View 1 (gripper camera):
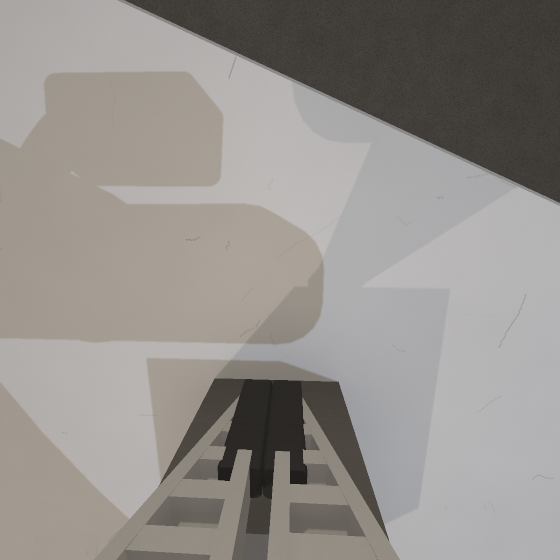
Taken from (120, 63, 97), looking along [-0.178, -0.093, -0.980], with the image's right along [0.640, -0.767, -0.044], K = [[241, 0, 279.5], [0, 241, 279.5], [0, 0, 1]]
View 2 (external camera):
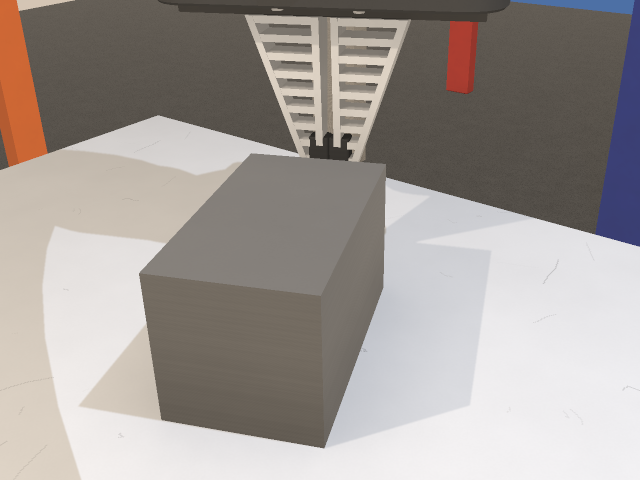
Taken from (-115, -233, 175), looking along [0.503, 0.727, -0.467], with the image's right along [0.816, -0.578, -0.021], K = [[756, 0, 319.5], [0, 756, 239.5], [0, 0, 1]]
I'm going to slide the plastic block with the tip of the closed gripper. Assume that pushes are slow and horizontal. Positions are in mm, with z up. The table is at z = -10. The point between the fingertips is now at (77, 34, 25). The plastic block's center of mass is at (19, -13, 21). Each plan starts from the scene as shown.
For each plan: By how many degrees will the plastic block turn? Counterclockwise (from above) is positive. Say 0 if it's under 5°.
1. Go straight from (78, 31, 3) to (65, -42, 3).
-31
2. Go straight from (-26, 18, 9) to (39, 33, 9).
-18
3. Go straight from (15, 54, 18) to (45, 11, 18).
-34
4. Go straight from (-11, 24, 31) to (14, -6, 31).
0
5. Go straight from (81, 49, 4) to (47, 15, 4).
0
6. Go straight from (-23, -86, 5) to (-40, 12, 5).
-25
